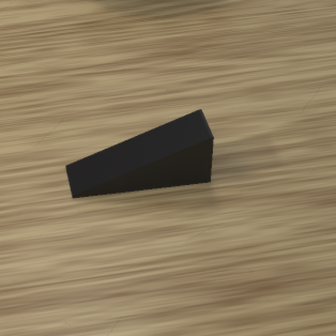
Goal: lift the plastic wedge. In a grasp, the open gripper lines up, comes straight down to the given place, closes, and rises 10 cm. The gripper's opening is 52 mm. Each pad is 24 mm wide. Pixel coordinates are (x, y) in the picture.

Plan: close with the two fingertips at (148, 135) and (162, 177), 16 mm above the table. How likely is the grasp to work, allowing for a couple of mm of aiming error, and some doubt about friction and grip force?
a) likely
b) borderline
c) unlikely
a
